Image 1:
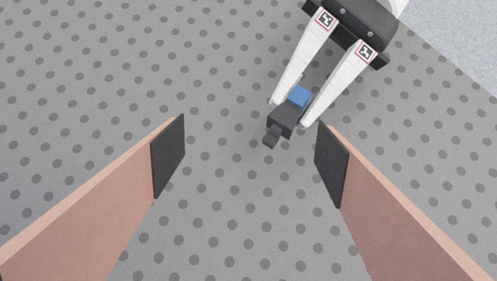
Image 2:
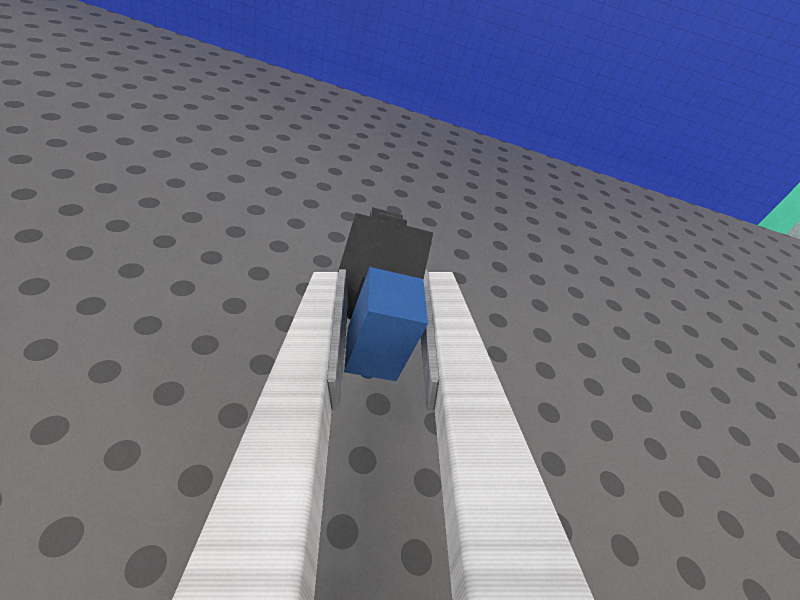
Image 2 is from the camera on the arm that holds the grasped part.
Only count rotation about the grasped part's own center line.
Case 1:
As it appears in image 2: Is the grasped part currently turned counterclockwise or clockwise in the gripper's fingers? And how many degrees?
16.7 degrees clockwise
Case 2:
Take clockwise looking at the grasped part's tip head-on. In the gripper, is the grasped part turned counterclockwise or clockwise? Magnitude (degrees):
16.7 degrees counterclockwise
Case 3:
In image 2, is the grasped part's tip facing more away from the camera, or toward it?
away
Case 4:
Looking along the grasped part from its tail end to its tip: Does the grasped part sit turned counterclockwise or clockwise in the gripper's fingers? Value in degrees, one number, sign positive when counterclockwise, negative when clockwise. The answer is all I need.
-16.7
